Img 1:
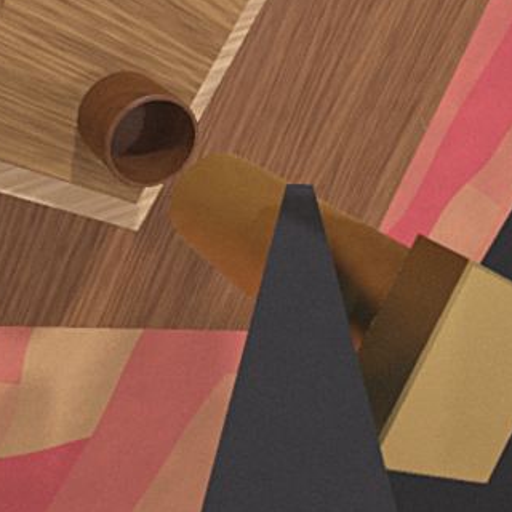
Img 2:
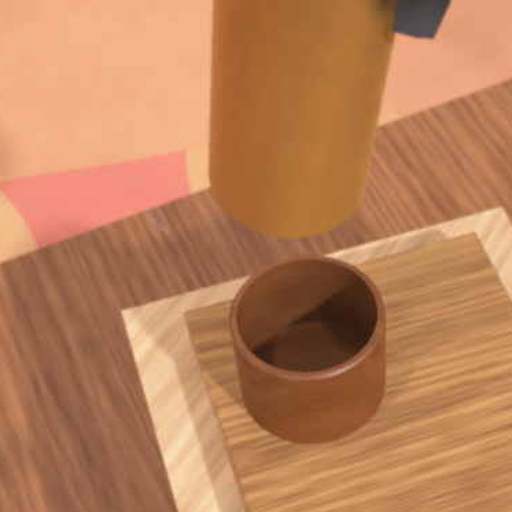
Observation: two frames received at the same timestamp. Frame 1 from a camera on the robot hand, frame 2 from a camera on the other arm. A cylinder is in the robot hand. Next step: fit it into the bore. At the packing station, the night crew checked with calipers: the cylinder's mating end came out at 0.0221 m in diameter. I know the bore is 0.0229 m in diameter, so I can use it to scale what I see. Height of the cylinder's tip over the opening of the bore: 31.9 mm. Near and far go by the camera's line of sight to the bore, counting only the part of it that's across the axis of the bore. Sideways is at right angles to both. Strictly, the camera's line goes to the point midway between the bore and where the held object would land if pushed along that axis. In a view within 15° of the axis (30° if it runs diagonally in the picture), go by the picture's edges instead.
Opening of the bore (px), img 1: (154, 142)
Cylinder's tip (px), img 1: (217, 201)
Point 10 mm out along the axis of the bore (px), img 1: (172, 158)
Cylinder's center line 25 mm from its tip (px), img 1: (278, 243)
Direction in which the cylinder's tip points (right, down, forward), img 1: [-0.56, -0.27, 0.78]
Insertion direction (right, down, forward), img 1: [-0.59, -0.40, 0.70]
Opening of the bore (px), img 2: (307, 313)
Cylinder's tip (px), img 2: (287, 174)
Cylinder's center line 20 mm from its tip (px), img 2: (299, 72)
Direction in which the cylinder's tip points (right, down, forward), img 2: [-0.14, 0.54, 0.83]
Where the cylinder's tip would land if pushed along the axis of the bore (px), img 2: (301, 311)
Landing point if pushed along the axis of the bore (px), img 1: (155, 146)

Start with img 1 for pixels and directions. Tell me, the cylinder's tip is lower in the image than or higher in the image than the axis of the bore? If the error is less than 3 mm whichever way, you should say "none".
none

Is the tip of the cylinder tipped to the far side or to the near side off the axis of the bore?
Far side

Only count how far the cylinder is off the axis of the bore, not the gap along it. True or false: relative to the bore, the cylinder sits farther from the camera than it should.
True

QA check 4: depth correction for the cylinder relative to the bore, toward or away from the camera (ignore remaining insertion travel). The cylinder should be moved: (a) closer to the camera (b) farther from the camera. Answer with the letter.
a
